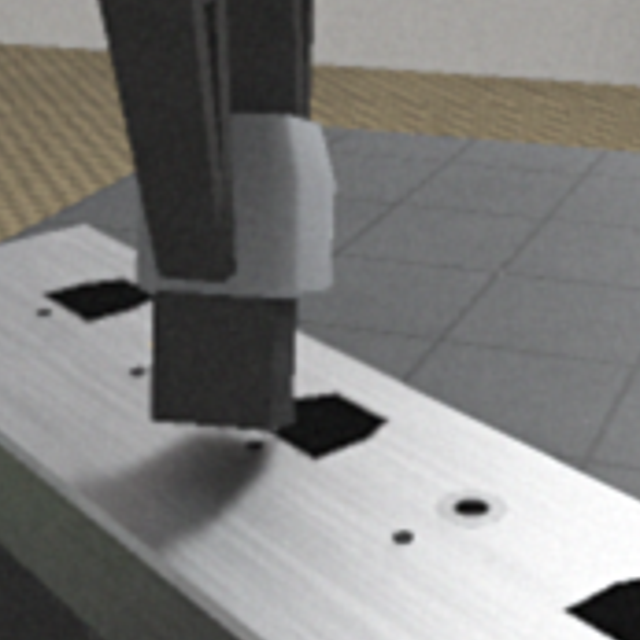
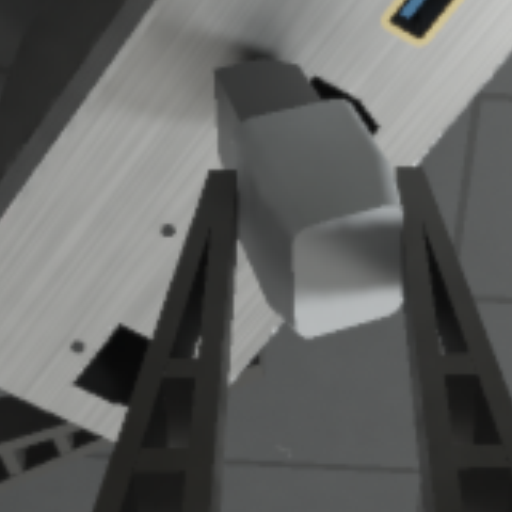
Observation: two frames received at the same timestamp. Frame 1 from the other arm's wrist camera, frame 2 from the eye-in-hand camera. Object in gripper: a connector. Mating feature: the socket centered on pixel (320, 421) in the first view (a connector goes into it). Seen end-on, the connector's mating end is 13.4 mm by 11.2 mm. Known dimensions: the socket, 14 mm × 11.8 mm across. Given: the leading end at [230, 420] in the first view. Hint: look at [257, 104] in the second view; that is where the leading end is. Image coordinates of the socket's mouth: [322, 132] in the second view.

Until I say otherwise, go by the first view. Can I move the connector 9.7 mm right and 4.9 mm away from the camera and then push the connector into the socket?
No. Swing the connector's tail end 5.8° left and 18.6° toward the camera, pivoting on its leading end. Turn it 34.4° clockwise, as seen from its tail end. Then make that move, and slide it straight in.
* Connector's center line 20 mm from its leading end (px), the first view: [236, 232]
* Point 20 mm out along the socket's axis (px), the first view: [312, 253]
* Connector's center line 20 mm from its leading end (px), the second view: [311, 201]
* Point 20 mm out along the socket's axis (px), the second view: [325, 241]
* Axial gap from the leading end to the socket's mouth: 3.3 mm
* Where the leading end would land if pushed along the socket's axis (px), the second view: [258, 88]
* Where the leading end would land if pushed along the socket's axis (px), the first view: [232, 448]
